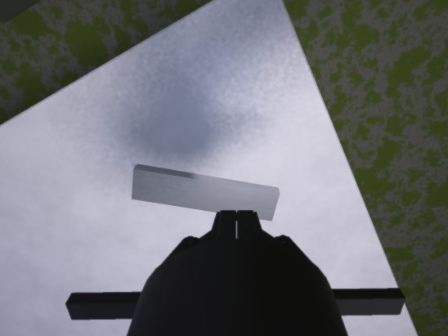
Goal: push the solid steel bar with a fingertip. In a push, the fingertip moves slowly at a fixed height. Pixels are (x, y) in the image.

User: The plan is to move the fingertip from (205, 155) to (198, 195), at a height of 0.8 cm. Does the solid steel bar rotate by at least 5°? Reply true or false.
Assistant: true
